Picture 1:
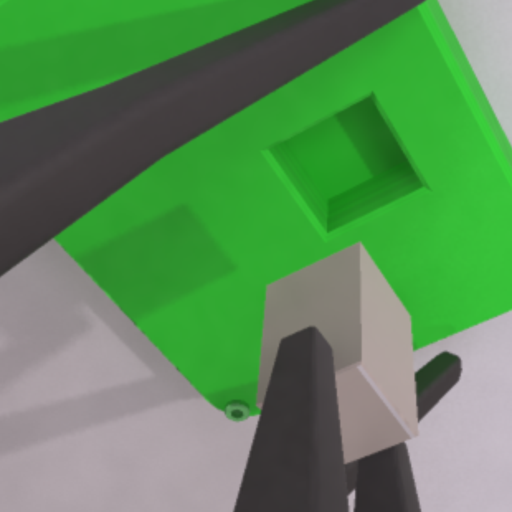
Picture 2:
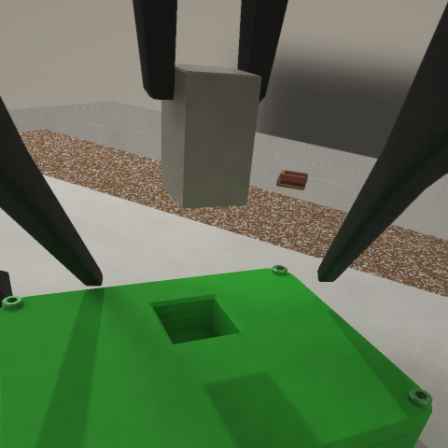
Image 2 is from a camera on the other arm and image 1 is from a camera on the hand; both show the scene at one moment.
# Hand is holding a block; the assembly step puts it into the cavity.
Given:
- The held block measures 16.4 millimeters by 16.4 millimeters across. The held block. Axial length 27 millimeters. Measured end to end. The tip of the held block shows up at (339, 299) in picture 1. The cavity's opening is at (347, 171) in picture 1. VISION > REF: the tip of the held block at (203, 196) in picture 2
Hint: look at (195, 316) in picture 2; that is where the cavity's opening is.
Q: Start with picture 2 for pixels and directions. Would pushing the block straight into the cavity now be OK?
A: Yes. It's lined up and straight, so slide it straight in.
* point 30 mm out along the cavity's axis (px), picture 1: (348, 273)
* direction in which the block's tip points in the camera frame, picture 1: [0.00, -0.72, 0.69]
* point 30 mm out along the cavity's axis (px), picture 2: (201, 219)
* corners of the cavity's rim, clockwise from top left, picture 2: (152, 304), (214, 295), (241, 330), (173, 341)
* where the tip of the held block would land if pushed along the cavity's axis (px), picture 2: (195, 319)
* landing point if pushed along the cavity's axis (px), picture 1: (339, 172)
